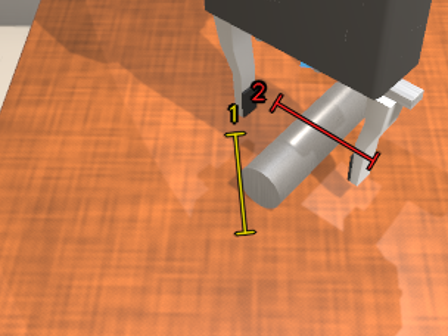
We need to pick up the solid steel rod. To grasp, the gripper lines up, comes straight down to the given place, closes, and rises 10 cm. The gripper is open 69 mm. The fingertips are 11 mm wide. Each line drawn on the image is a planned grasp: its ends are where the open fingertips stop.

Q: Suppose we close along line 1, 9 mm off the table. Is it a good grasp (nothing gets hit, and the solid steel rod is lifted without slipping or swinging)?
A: No.
